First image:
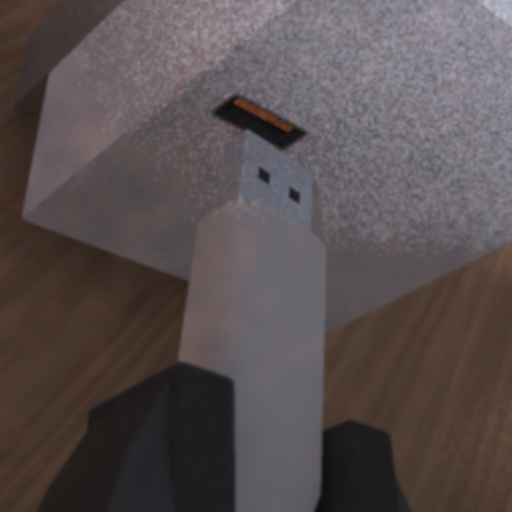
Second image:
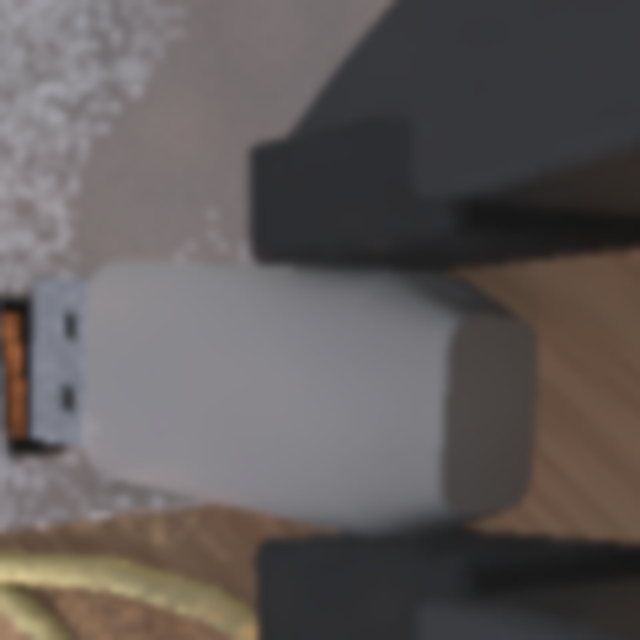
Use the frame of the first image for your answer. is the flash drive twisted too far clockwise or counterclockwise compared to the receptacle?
clockwise
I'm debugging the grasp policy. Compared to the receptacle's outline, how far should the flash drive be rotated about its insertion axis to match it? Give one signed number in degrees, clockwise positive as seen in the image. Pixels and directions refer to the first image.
-3°
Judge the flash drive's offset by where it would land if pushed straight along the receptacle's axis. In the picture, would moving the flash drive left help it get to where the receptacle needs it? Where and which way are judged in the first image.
Yes
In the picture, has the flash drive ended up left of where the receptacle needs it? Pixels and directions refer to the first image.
No
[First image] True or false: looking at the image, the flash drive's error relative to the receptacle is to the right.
True
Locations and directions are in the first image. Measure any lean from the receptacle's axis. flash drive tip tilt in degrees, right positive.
4
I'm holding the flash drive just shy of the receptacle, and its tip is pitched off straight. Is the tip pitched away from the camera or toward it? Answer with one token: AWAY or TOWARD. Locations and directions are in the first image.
AWAY
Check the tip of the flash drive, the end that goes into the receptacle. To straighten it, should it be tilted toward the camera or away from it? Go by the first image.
Toward the camera
